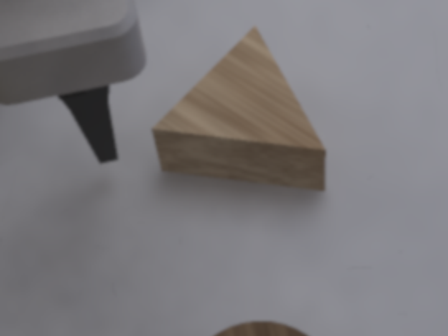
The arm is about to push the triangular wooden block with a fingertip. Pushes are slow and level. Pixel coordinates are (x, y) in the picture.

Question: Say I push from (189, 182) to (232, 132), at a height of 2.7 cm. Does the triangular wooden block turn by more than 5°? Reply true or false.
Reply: false
